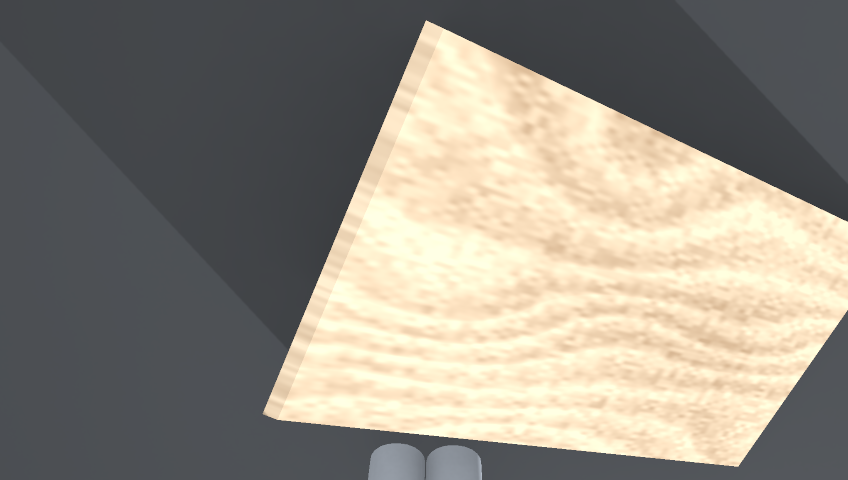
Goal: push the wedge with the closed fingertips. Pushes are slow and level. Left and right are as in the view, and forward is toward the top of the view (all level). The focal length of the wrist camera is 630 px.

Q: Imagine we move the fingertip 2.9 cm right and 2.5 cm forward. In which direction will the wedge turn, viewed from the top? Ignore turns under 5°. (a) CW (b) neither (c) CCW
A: c

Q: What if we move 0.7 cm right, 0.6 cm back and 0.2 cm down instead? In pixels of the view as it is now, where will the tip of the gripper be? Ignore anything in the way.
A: (463, 476)
